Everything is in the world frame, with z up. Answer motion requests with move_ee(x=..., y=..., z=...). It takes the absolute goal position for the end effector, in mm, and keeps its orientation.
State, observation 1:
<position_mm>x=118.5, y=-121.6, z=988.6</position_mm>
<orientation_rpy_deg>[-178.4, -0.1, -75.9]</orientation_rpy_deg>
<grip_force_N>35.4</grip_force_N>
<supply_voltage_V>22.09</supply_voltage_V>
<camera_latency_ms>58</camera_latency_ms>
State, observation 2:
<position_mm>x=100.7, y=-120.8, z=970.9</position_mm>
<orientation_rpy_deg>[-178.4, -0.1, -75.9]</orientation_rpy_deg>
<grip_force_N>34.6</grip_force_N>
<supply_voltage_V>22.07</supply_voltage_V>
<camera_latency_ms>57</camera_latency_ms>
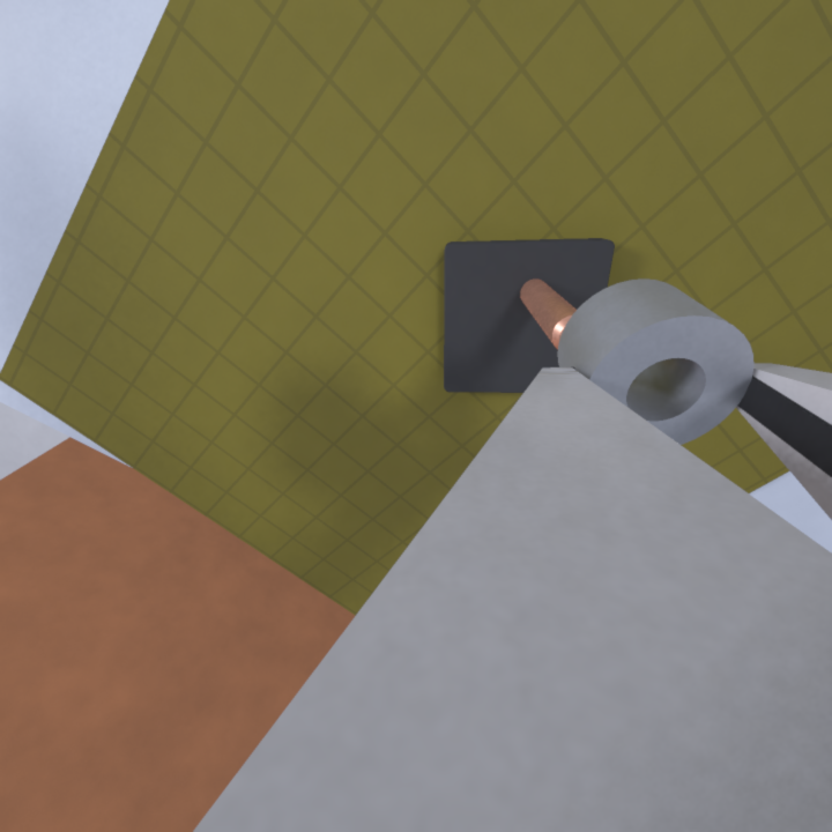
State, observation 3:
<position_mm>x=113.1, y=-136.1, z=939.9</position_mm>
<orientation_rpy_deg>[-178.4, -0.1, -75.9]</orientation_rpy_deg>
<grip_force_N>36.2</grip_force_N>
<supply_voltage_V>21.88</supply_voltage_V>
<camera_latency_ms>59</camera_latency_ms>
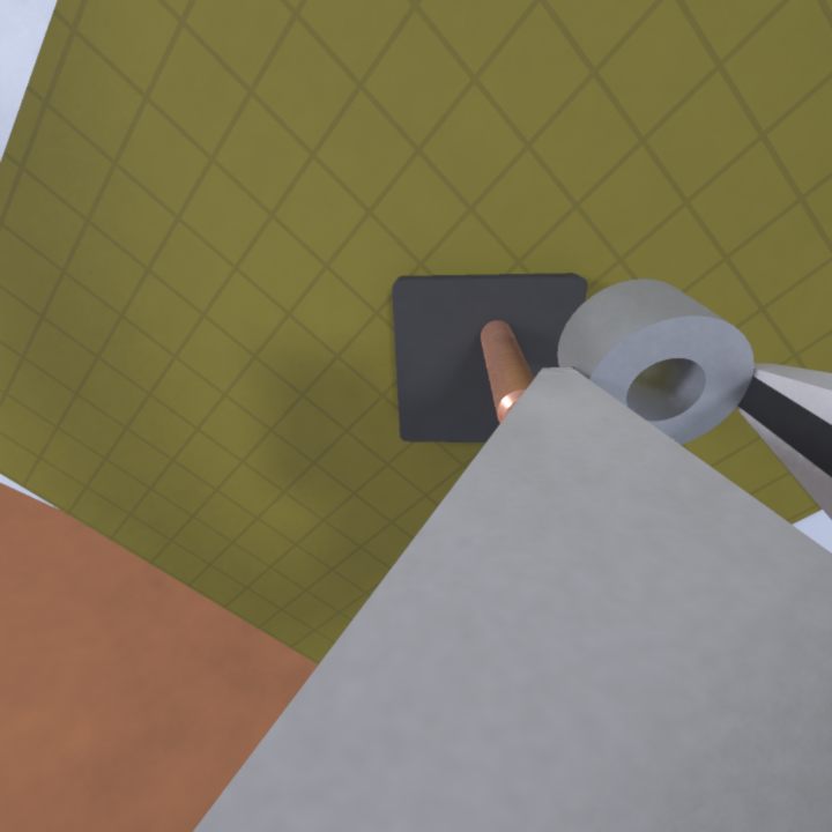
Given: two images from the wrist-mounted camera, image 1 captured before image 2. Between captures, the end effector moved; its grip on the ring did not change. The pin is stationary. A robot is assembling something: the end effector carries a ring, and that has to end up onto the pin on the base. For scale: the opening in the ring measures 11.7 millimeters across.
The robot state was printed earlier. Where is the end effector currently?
x=113.1, y=-136.1, z=939.9
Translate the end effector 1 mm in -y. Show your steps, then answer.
Now at x=113.1, y=-136.1, z=939.9
Move by x=0.0, y=-1.0, z=0.0
x: 113.1 + 0.0 = 113.1
y: -136.1 - 1.0 = -137.1
z: 939.9 + 0.0 = 939.9
So: move_ee(x=113.1, y=-137.1, z=939.9)
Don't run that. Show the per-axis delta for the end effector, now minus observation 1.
x=-5.4, y=-14.5, z=-48.7
